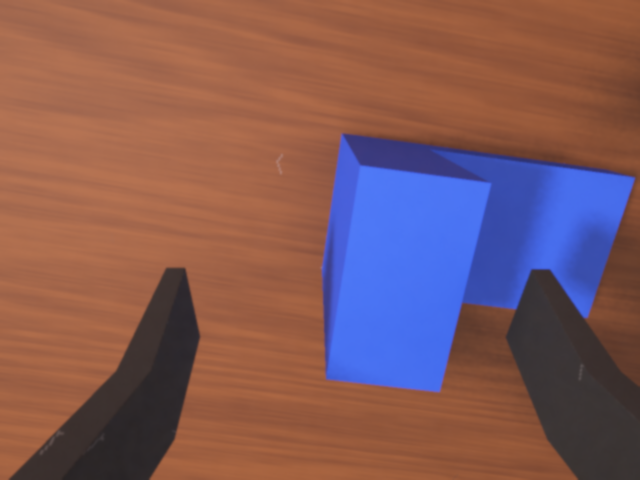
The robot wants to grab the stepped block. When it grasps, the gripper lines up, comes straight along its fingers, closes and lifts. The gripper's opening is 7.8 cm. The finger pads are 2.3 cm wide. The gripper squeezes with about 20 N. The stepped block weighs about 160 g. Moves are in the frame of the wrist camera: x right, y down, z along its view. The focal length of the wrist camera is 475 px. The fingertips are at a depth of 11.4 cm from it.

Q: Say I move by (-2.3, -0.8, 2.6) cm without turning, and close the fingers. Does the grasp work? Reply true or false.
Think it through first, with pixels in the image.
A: Open fingertips: (138, 264) and (402, 265)
Their height above the table: 4.5 cm
Way in: a finger hits the stepped block at (436, 391).
Answer: false

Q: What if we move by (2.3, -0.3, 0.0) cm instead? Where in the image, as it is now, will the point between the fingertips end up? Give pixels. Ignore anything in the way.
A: (451, 292)
